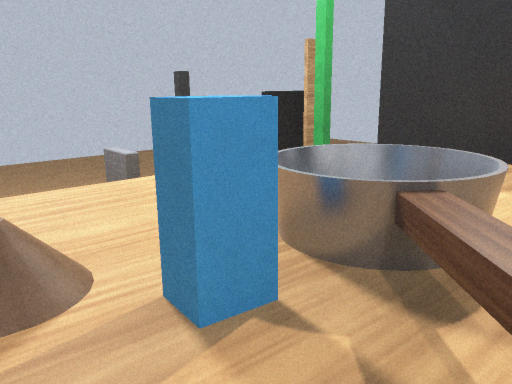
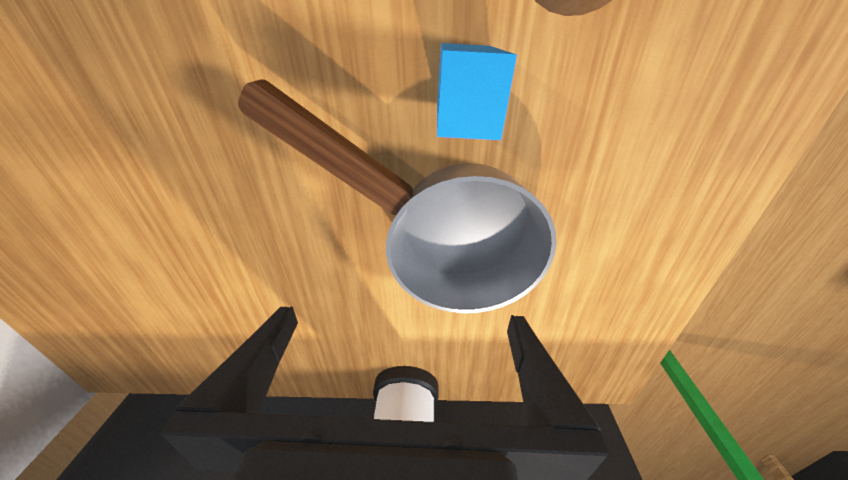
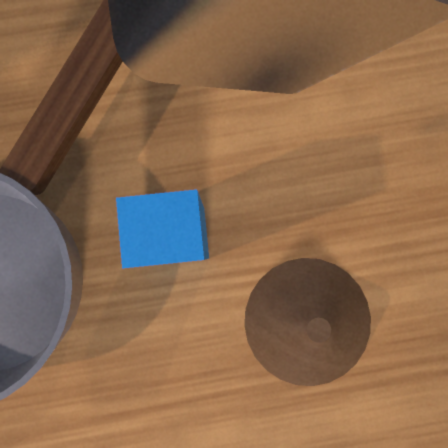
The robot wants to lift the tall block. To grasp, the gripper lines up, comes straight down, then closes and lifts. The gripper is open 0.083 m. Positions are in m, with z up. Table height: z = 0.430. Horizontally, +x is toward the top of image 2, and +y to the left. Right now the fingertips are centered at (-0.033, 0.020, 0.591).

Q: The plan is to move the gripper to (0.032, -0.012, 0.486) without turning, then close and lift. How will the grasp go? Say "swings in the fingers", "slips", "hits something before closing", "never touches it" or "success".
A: success

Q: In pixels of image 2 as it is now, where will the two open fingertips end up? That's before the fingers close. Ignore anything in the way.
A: (397, 88) and (549, 92)

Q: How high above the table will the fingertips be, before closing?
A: 0.056 m

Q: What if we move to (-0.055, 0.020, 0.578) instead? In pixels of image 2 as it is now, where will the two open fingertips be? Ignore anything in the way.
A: (317, 325) and (495, 332)

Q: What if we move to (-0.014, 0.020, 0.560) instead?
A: (312, 231) and (501, 237)

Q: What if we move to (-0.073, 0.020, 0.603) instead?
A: (306, 400) and (499, 408)

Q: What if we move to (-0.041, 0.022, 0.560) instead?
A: (320, 276) and (491, 282)

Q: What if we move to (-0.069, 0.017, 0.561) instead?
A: (338, 317) and (492, 323)

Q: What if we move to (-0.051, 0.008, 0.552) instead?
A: (354, 282) and (512, 288)

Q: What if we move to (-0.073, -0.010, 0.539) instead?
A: (393, 295) and (532, 301)

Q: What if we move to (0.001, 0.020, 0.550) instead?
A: (312, 188) and (502, 194)
